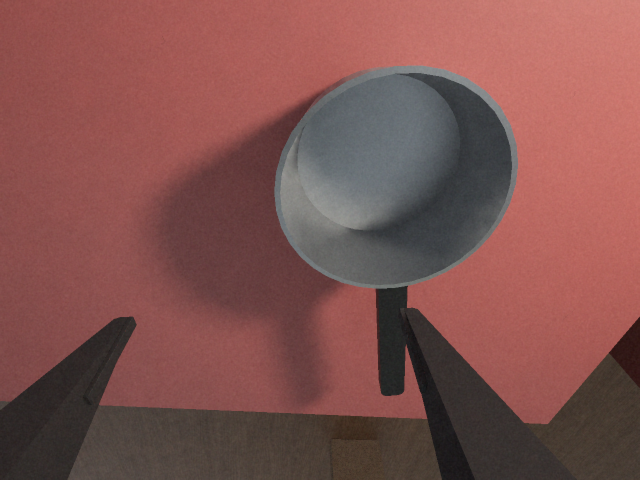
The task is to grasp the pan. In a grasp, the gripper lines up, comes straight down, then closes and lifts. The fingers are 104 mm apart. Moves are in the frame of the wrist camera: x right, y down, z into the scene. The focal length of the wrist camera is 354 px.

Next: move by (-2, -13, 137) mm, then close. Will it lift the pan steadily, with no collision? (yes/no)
no

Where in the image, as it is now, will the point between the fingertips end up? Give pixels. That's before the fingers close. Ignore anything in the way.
(291, 261)

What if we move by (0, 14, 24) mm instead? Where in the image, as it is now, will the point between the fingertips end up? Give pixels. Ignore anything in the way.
(275, 334)

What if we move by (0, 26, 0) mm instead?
(267, 381)

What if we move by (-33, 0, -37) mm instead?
(135, 343)

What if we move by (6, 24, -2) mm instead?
(283, 378)

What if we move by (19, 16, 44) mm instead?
(316, 328)

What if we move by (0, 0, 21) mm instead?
(274, 305)

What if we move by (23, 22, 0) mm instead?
(326, 370)

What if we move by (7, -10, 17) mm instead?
(288, 284)
